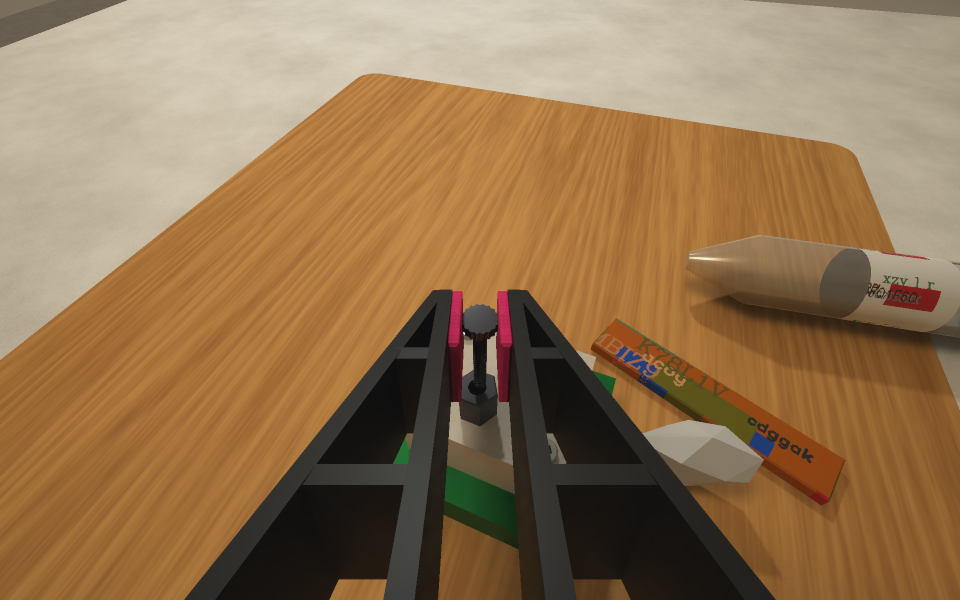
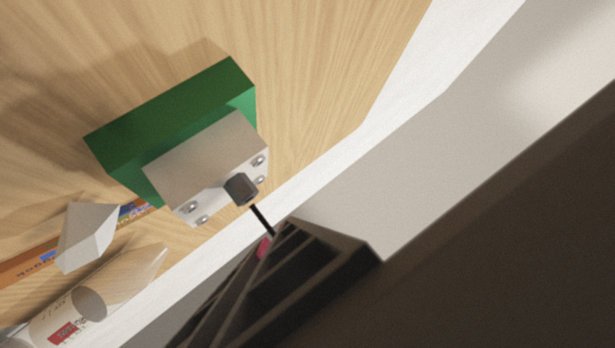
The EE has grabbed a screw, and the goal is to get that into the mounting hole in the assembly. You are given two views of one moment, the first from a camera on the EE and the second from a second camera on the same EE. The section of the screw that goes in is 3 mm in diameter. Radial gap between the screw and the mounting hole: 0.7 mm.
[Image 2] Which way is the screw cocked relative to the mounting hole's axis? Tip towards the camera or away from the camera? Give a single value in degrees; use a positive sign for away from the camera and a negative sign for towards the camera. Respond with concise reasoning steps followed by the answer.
If it were straight, the screw would be seen about 79° from end-on
It's seen about 78° from end-on
Its tail end leans 79 - 78 = 1° towards the camera, so its tip points away from the camera
Answer: 1
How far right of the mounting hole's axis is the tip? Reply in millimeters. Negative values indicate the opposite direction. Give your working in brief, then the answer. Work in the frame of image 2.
Tip at (251, 205), mounting hole at (249, 199)
Gap along the axis ≈ 2.2 mm
Pushed straight in, it lands at (247, 200)
Its miss has a component of 1.7 px left
Scale that way ≈ 2.6 px/mm
Offset = 1.7 / 2.6 = 0.7 mm
Answer: -0.7
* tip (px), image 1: (479, 382)
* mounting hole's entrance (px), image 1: (477, 387)
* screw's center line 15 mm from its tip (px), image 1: (479, 346)
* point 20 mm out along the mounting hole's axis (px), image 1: (476, 337)
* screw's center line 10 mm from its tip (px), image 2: (266, 225)
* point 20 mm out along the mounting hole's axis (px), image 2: (280, 240)
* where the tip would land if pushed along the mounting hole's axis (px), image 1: (479, 387)
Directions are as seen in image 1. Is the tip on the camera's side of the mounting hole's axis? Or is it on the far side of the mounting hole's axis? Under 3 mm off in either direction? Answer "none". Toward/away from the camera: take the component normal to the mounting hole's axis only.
none
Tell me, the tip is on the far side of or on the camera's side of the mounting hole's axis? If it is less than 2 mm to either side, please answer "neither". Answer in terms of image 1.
neither
